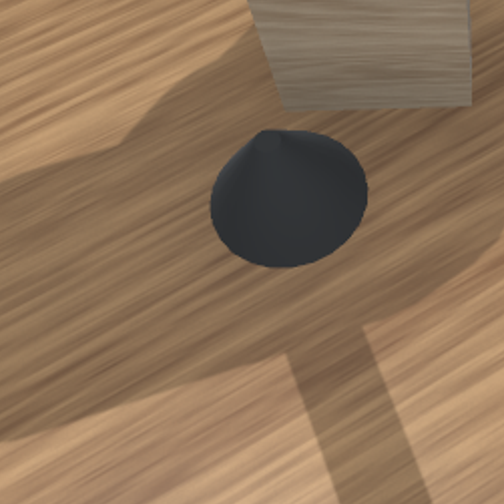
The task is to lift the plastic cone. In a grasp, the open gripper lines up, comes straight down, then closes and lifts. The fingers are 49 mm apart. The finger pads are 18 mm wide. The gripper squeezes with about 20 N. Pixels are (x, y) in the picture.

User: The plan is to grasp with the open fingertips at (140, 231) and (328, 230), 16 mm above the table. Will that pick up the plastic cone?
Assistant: No.
